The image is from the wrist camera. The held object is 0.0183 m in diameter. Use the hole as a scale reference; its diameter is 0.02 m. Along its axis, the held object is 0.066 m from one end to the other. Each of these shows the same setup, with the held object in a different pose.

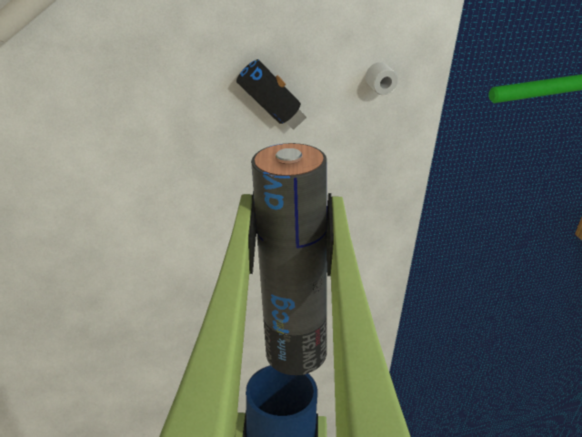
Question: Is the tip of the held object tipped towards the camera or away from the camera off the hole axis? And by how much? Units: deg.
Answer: 1° away

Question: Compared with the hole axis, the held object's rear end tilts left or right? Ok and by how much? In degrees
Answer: 3° left

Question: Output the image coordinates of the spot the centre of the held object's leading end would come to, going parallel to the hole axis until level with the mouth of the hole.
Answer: (294, 390)

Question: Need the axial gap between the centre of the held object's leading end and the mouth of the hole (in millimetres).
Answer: 16

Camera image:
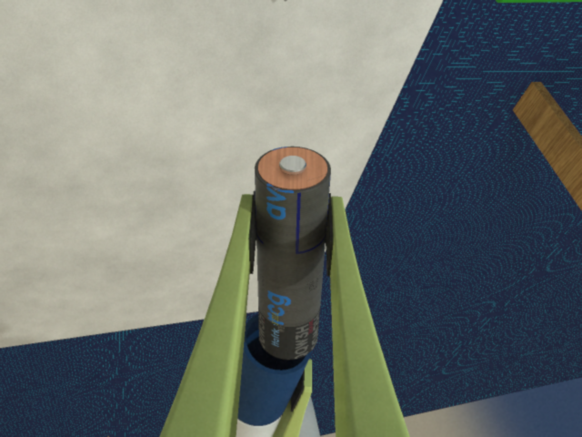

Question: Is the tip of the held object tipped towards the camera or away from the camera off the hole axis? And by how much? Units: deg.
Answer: 3° towards

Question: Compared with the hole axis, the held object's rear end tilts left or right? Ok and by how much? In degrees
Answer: 12° left

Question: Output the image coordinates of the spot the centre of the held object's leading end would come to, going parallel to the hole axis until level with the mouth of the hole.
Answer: (285, 342)

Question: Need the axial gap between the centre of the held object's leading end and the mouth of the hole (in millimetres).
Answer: 4
